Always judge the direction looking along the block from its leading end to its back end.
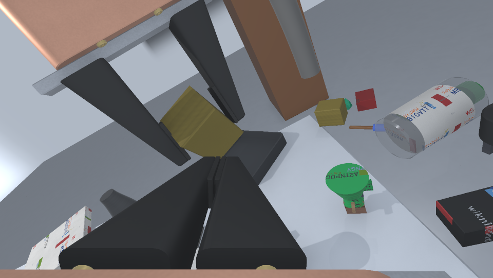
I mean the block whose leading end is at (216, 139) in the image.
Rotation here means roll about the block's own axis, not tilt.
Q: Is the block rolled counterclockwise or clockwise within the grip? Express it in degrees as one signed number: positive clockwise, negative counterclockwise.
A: -18
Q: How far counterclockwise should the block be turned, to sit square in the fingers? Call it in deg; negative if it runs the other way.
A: -18
